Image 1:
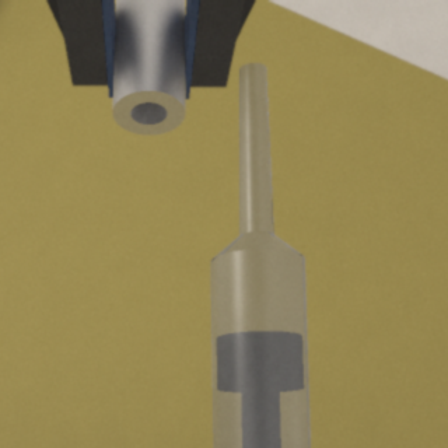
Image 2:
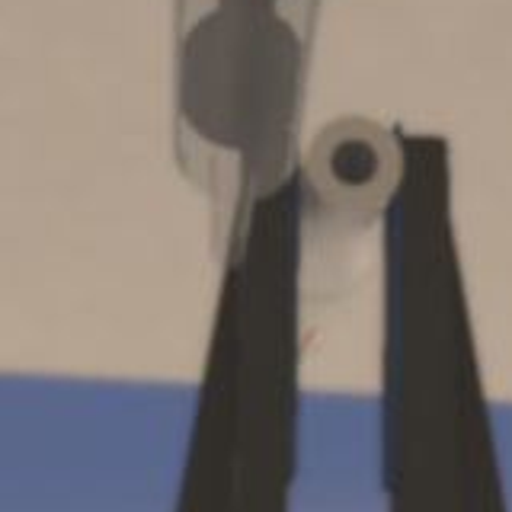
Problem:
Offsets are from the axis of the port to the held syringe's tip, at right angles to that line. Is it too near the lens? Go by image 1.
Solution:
Yes

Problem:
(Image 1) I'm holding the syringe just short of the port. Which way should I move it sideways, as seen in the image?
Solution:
Left.

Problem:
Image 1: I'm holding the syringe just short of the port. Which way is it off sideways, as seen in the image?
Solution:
Right.

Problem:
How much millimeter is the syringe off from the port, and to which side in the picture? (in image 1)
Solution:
13.2 mm to the right

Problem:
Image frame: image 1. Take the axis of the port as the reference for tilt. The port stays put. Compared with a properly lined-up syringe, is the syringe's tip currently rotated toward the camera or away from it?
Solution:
The tip is rotated 12.0° toward the camera.

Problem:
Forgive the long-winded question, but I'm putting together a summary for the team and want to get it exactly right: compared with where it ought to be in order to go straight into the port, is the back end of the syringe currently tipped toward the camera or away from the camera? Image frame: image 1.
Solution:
Away
